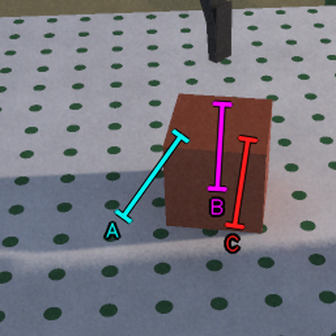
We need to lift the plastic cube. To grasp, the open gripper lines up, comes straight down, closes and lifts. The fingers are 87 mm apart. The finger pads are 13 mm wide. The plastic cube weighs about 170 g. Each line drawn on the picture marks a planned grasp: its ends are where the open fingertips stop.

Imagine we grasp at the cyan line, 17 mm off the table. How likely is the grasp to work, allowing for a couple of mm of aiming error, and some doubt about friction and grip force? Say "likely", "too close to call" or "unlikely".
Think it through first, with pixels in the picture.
Open fingertips: [123, 216] and [180, 136]
Way in: clear.
The fingers overlap it by 41 mm from their tips.
They meet a corner or a slope.
That's too steep for friction to hold.
Answer: unlikely
